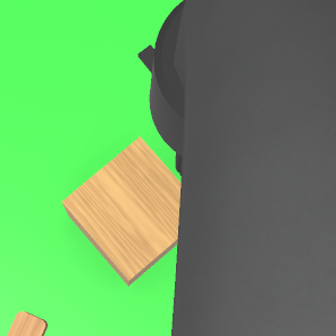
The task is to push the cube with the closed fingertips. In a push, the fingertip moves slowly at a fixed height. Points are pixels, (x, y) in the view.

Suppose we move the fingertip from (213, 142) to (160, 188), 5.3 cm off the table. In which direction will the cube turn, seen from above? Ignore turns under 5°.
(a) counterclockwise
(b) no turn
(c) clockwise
b
